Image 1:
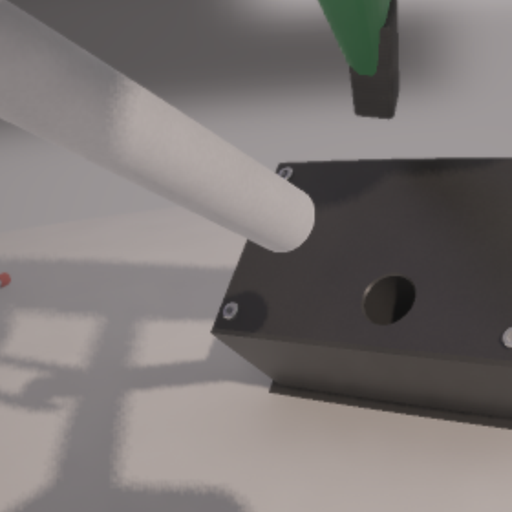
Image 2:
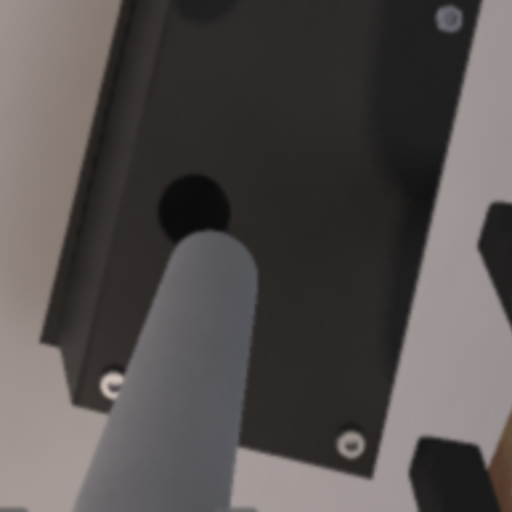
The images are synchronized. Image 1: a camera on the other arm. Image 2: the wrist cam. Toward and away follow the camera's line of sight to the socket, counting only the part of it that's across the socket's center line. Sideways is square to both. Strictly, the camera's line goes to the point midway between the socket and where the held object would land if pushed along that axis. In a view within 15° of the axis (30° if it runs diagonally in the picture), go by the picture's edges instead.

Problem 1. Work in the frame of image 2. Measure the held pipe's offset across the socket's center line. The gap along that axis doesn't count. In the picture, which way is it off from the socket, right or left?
left

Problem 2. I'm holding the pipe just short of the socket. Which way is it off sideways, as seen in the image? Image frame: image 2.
Left.

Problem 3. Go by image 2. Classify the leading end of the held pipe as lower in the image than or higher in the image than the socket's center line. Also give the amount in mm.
Higher, 2 mm

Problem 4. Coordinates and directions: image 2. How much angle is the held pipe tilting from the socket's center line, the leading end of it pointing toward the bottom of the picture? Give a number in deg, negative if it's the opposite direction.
0

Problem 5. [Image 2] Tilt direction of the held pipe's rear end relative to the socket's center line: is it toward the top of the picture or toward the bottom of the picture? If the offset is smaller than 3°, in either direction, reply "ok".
ok

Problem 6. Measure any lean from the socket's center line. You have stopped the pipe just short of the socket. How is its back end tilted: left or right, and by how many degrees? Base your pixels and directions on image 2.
Left, 16°

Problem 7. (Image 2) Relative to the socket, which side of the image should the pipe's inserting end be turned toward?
Left
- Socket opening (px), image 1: [388, 298]
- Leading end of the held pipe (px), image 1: [285, 220]
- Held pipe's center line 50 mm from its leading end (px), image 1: [72, 99]
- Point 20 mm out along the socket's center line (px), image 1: [347, 250]
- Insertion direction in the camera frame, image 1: [0.36, 0.44, 0.82]
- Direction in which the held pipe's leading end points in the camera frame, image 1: [0.36, 0.18, 0.92]
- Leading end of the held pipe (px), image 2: [212, 275]
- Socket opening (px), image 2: [195, 211]
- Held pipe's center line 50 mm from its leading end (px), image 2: [170, 442]
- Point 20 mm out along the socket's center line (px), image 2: [222, 247]
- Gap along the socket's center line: 39 mm
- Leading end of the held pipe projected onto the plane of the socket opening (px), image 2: [162, 200]
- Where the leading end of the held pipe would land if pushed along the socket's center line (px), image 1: [379, 322]

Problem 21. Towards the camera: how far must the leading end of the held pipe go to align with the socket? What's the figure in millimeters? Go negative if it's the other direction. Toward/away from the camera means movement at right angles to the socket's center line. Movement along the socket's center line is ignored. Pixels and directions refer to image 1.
-3

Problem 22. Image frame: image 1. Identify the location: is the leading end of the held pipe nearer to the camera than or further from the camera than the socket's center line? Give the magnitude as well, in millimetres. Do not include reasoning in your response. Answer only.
Nearer, 3 mm

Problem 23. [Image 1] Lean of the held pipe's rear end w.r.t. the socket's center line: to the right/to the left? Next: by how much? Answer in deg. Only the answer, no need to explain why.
Left, 10°

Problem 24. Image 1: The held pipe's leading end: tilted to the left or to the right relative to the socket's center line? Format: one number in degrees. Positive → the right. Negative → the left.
10
